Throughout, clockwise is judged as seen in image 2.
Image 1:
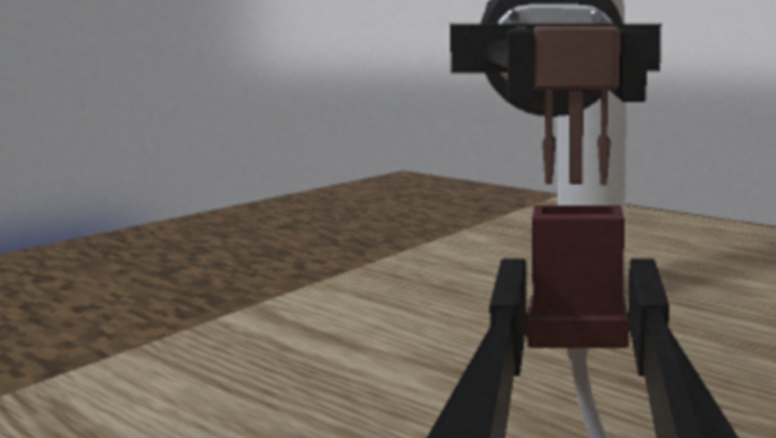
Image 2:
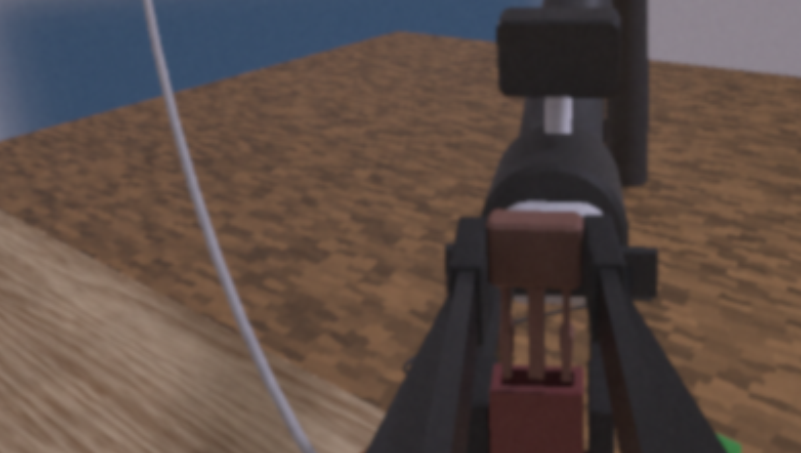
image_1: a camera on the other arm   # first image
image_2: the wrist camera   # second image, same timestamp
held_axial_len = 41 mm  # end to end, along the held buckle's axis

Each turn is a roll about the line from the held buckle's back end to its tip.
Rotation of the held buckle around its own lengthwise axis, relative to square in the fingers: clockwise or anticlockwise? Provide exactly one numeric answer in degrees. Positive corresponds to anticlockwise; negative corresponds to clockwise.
-6.2
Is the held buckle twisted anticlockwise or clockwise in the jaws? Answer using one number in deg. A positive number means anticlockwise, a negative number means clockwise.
-6.2
